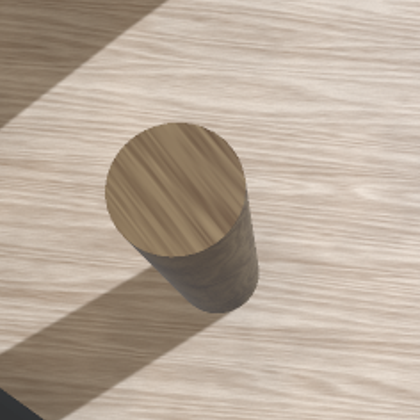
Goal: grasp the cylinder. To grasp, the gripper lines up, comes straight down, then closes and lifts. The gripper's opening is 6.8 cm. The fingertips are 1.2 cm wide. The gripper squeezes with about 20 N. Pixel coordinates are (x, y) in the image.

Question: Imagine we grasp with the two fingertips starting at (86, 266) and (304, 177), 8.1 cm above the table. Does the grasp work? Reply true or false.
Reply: true
